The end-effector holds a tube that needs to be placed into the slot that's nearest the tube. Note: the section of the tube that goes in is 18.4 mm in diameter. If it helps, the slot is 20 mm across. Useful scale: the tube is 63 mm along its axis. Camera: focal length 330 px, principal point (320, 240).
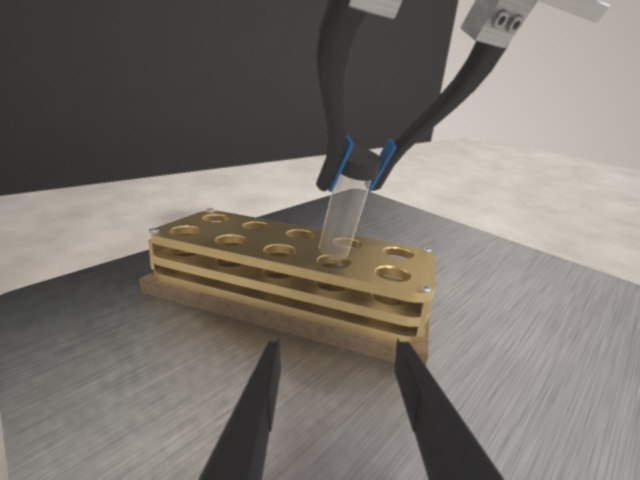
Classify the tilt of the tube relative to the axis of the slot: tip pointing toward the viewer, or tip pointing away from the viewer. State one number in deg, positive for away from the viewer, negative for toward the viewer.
17
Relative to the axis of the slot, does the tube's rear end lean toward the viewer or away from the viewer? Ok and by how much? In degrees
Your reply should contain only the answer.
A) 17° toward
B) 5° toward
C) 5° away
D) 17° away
A
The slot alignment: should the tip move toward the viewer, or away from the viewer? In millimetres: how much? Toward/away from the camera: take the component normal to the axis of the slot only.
away, 2 mm
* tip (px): (333, 251)
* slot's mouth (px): (333, 261)
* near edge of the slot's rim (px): (333, 267)
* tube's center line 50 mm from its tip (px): (353, 178)
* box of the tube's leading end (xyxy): [319, 242, 346, 260]
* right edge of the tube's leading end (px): (346, 254)
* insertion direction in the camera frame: [-0.09, 0.94, 0.34]
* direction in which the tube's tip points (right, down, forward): [-0.18, 0.77, 0.61]
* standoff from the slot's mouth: 7 mm
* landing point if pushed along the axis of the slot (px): (332, 262)
